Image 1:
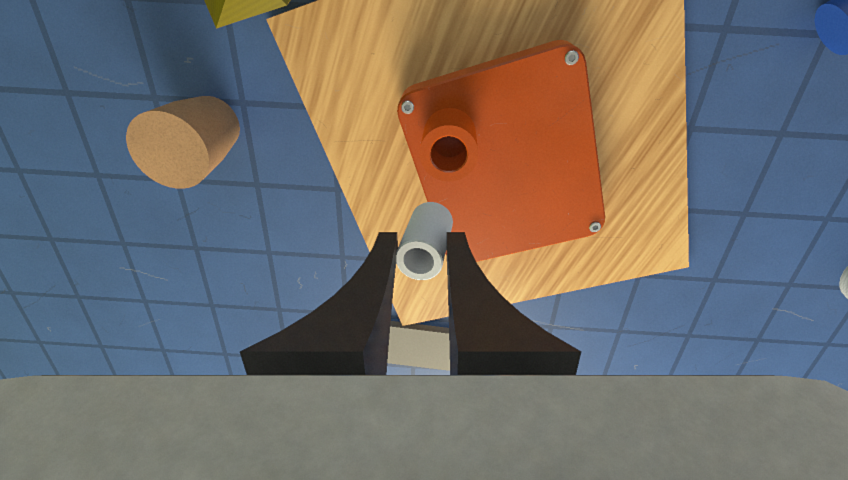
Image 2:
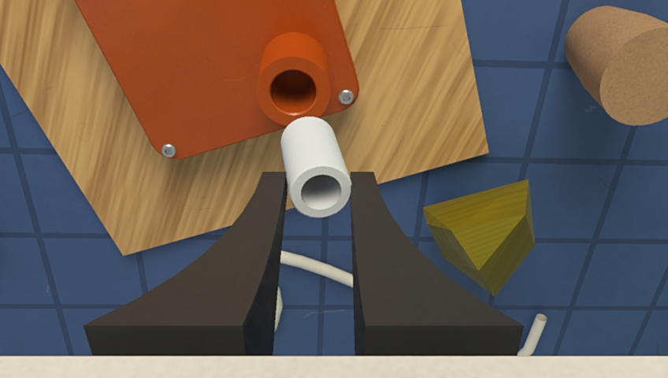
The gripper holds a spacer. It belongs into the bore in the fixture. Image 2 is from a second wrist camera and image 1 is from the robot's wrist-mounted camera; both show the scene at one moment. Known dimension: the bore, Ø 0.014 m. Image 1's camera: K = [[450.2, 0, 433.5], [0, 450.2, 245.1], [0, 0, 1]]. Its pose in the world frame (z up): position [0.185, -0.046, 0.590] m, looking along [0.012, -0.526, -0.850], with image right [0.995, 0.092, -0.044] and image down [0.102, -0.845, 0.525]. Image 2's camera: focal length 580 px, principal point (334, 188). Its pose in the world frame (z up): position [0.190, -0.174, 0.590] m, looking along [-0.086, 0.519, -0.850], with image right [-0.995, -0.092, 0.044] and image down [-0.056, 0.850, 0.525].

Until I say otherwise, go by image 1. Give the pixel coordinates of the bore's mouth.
(448, 154)

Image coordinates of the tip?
(432, 220)

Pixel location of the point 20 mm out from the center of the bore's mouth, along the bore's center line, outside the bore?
(447, 174)

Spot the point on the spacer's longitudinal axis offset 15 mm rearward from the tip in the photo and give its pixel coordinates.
(423, 246)

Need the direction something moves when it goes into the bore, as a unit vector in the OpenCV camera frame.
[0.04, -0.52, 0.85]

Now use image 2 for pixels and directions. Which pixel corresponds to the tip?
(308, 141)

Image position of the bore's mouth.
(293, 92)

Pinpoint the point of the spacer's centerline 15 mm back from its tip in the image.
(316, 173)

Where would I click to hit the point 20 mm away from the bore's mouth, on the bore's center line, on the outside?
(292, 120)

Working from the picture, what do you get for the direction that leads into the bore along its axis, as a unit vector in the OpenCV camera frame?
[-0.04, -0.52, 0.85]

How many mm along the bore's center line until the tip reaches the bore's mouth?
43 mm

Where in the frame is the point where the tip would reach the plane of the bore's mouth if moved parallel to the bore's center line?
(307, 75)

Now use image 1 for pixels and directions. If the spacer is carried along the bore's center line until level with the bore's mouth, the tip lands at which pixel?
(437, 167)

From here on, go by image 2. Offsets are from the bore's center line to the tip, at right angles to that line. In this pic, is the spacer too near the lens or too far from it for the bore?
Too near

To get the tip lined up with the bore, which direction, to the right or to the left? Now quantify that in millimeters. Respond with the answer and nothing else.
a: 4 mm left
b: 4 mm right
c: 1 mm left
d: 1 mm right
a

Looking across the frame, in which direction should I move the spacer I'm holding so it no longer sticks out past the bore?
To the left.

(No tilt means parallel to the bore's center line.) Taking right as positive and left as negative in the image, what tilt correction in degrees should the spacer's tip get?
6°

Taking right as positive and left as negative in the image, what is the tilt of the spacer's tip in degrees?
-6°

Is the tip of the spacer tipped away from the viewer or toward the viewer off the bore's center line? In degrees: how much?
0°
